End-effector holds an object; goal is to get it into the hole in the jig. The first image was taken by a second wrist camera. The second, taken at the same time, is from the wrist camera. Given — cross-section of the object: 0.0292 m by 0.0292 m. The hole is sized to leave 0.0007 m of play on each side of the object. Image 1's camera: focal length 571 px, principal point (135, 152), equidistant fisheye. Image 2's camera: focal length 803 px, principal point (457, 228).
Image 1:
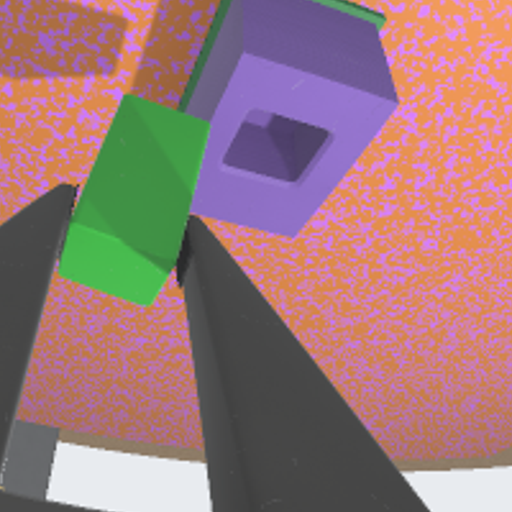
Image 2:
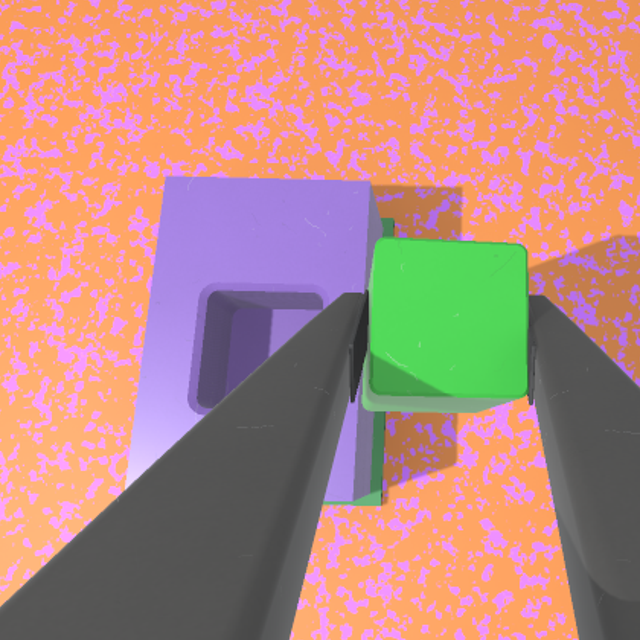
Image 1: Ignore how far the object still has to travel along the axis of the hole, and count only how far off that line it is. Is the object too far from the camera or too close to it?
Too close to the camera, by 13.7 mm.

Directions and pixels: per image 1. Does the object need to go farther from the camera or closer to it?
Farther from the camera, by 13.7 mm.

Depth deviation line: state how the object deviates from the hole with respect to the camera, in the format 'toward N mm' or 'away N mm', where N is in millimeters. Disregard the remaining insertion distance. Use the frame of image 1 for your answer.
toward 13.7 mm

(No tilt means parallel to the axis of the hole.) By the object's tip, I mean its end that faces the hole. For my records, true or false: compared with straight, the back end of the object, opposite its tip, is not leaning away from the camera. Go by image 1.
True

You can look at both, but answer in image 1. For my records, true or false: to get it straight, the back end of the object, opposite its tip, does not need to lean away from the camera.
False

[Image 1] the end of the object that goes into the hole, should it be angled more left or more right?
left

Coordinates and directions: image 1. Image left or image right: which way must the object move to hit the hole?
Image right
